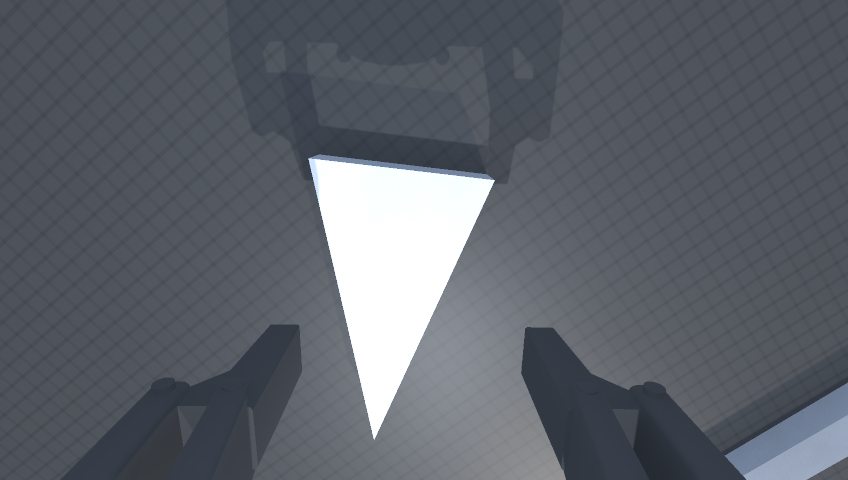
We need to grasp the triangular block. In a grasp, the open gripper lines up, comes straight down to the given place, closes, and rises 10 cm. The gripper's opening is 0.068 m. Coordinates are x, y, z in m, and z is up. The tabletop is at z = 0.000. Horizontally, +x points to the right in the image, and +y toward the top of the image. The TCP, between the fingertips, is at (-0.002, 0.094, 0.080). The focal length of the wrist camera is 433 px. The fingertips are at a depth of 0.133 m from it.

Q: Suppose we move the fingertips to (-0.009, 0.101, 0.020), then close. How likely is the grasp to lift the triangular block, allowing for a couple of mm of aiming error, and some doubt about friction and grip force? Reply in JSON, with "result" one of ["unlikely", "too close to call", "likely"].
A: {"result": "too close to call"}

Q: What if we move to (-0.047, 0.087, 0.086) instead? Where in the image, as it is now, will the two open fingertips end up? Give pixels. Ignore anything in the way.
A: (143, 383) and (375, 385)

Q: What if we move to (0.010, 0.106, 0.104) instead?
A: (321, 354) and (598, 356)

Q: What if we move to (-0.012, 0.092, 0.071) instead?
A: (276, 342) and (484, 344)

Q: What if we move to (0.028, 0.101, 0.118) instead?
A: (391, 407) and (699, 409)
